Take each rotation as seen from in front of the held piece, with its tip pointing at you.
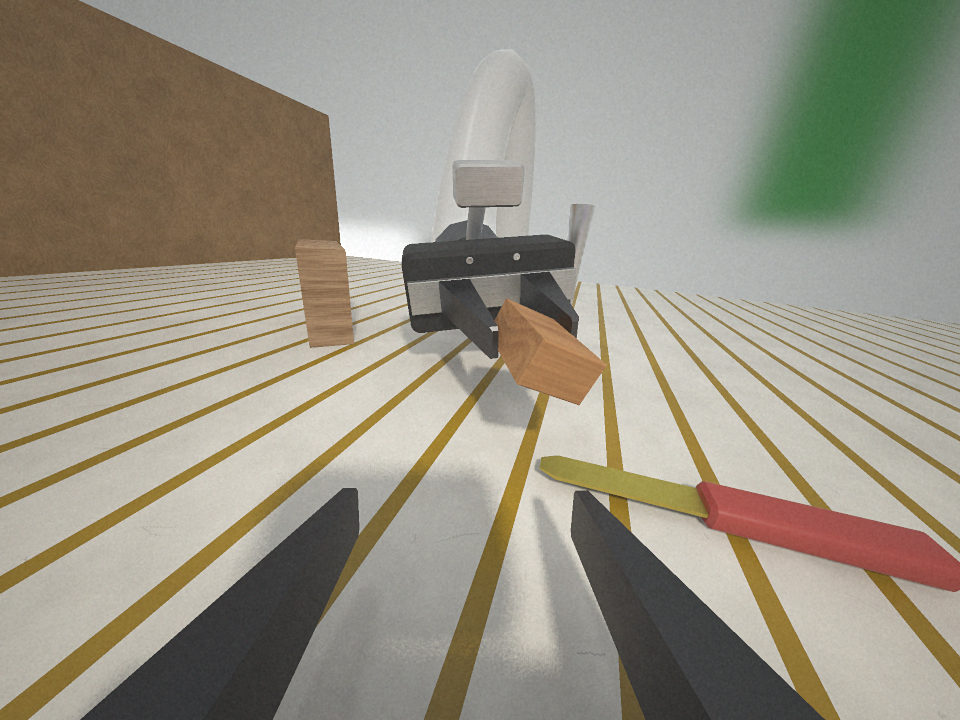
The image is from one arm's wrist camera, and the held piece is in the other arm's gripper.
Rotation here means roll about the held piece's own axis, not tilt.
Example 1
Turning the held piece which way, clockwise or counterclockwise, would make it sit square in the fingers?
Counterclockwise
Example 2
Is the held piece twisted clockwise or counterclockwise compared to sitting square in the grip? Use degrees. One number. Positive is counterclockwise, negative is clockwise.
-29
